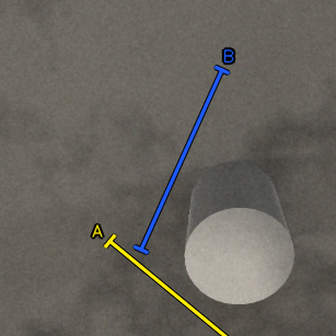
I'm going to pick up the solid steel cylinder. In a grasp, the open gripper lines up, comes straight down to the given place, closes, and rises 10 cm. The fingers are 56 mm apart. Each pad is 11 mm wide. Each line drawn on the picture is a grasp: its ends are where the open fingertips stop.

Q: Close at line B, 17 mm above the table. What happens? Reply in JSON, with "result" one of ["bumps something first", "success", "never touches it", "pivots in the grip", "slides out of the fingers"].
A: {"result": "never touches it"}
